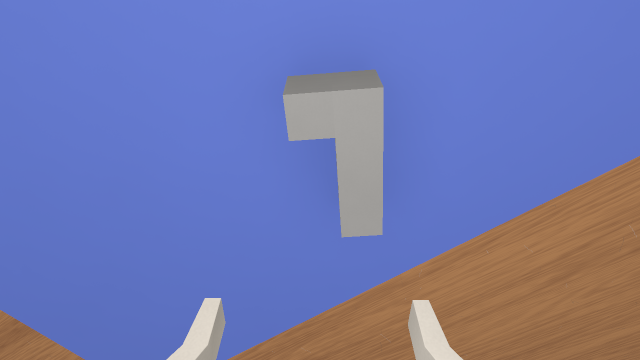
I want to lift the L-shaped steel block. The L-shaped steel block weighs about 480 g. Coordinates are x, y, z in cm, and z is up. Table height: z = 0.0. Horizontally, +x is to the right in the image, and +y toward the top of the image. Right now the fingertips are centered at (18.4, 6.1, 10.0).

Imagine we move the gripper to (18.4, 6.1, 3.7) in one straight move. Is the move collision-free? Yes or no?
Yes

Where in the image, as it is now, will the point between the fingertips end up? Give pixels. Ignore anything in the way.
(317, 204)
